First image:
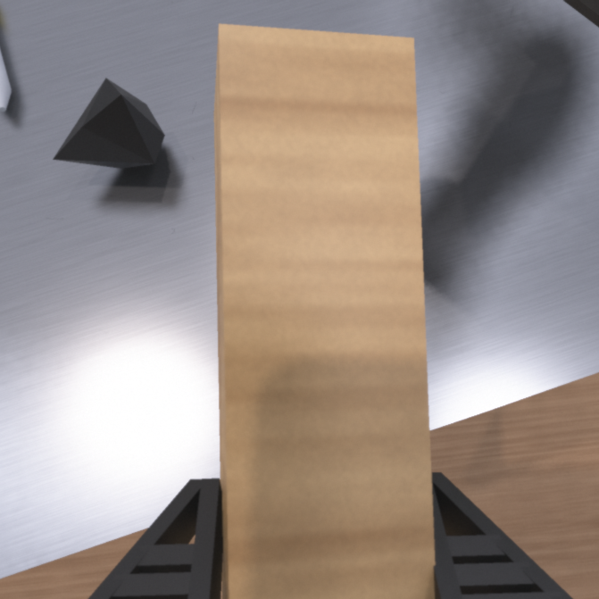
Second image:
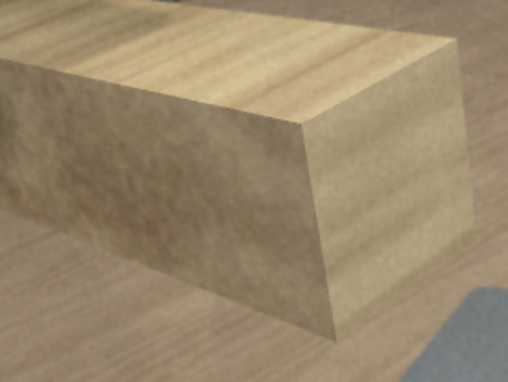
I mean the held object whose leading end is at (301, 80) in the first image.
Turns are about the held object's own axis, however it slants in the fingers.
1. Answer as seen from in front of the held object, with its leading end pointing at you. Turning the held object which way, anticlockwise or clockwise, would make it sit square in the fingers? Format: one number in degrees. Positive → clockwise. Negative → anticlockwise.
+9

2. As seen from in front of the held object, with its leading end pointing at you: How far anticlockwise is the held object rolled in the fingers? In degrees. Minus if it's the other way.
+9

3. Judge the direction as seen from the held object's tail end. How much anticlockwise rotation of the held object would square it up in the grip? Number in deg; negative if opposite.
+9
